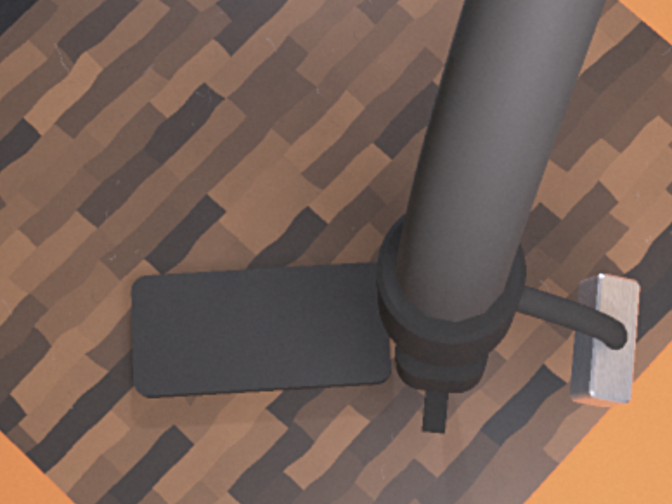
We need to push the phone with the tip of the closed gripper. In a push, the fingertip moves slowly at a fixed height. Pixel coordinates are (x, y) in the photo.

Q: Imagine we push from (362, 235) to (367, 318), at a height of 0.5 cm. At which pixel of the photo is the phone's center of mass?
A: (261, 329)

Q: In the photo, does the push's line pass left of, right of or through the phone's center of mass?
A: Right of it

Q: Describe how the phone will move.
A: It slides, and turns clockwise by about 20° (seen from above).
